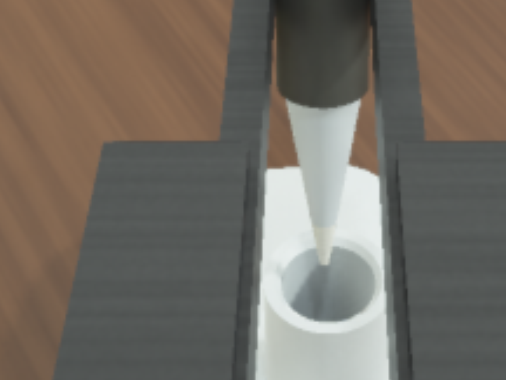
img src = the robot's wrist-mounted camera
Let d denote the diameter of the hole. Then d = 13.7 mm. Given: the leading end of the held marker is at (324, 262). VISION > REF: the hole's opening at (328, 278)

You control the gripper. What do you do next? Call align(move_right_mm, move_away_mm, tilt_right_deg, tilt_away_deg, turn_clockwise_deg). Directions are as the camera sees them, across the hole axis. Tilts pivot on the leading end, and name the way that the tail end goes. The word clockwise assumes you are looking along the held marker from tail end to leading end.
align(0.6, -0.6, 0, -10, 0)
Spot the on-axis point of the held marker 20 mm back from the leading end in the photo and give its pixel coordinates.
(323, 139)
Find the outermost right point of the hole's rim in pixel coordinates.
(375, 278)
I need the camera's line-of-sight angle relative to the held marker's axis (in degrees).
53
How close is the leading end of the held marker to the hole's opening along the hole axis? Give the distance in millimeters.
2.5 mm
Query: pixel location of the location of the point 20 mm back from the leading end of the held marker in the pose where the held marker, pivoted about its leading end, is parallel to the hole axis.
(324, 156)
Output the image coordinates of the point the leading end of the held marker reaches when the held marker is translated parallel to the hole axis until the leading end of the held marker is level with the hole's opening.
(324, 275)
